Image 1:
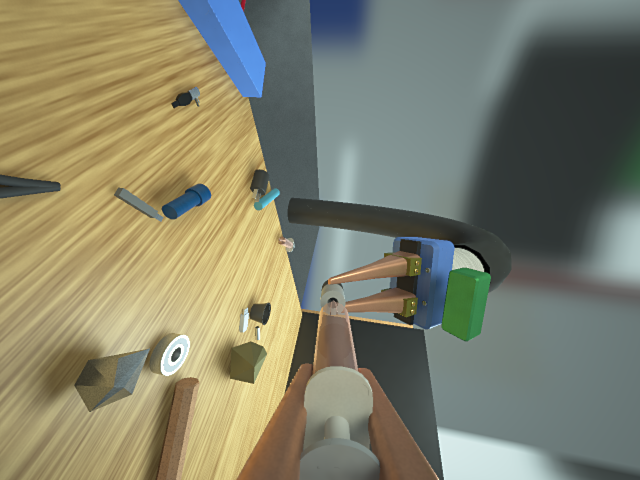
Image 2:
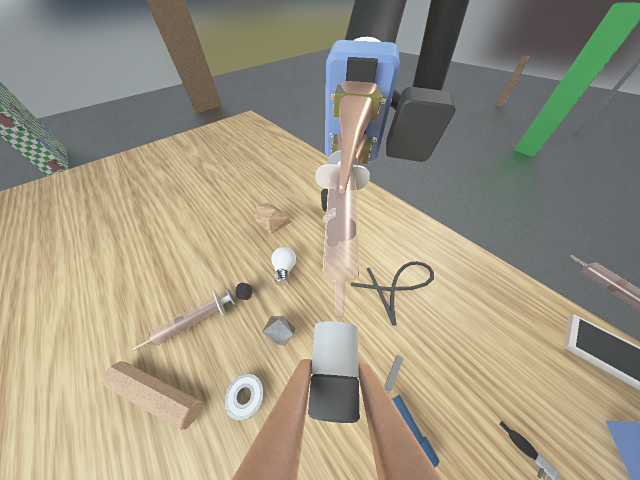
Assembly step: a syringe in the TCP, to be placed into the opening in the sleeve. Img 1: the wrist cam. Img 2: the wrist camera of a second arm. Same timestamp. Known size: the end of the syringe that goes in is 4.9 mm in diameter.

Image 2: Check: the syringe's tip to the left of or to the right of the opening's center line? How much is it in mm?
2 mm right
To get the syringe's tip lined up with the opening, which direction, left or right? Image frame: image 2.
left
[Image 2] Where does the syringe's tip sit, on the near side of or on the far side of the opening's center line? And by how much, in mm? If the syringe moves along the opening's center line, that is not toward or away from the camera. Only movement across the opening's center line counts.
0 mm
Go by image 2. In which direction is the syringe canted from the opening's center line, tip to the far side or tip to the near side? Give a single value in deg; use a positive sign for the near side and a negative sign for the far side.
0
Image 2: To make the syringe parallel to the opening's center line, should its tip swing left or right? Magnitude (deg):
0°
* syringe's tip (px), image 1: (333, 303)
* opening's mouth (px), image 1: (332, 302)
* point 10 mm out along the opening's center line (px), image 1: (333, 308)
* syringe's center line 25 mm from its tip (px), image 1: (333, 318)
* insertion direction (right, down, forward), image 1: [0.05, -0.11, 0.99]
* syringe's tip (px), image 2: (339, 316)
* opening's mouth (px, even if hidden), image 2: (336, 326)
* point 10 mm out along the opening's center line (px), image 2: (336, 304)
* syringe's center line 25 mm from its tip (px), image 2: (340, 268)
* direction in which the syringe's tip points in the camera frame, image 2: [-0.07, 0.83, -0.55]
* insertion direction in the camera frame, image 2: [-0.07, 0.83, -0.55]
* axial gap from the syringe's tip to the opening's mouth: 4 mm
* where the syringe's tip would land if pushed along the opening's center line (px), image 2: (339, 326)
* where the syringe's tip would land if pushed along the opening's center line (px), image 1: (333, 300)
